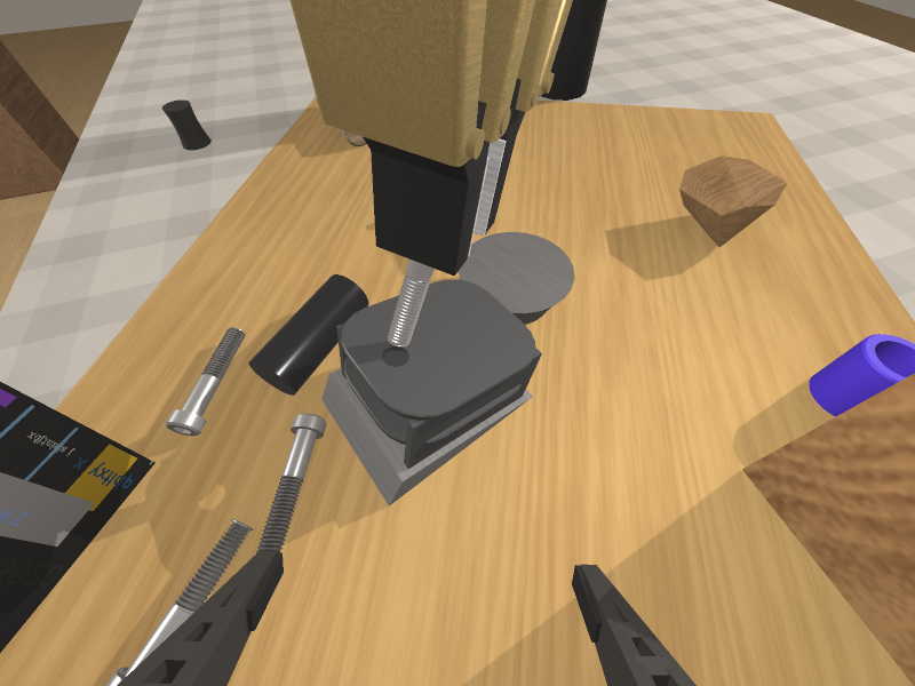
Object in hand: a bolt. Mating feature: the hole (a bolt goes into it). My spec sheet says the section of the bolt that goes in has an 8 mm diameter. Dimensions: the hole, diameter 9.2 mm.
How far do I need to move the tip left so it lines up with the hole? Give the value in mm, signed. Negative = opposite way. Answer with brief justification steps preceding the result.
Tip at (398, 340), hole at (395, 356)
Gap along the axis ≈ 3.5 mm
Pushed straight in, it lands at (398, 347)
Its miss has a component of 1.7 px right
Scale that way ≈ 2.97 px/mm
Offset = 1.7 / 2.97 = 0.6 mm
So: 0.6
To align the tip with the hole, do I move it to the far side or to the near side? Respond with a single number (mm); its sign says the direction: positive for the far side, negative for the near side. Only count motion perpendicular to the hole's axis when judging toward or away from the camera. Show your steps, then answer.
Tip at (398, 340), hole at (395, 356)
Gap along the axis ≈ 3.5 mm
Pushed straight in, it lands at (398, 347)
Its miss has a component of 9.3 px to the far side
Scale that way ≈ 2.21 px/mm
Offset = 9.3 / 2.21 = 4.2 mm
So: -4.2
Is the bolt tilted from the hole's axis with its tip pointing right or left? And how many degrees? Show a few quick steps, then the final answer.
Tip at (398, 340)
20 mm back along its center line: (413, 290)
If it were straight, that would be at (400, 295)
The difference has a component of 12.9 px right
At about 3.3 px/mm, that's 12.9 / 3.3 = 3.9 mm
Its tail end leans asin(3.9 / 20) = 11° that way, so its tip points left
So: Left, 11°
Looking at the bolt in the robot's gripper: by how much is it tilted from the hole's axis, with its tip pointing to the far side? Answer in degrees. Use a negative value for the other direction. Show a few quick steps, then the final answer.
If it were straight, the bolt would be seen about 43° from end-on
It's seen about 53° from end-on
Its tail end leans 53 - 43 = 10° to the far side, so its tip points to the near side
So: -10
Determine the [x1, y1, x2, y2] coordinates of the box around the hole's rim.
[382, 346, 409, 366]
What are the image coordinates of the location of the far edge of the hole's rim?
(396, 346)
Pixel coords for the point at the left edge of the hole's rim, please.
(382, 355)
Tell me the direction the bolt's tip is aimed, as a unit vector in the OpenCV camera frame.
[-0.33, 0.76, 0.56]
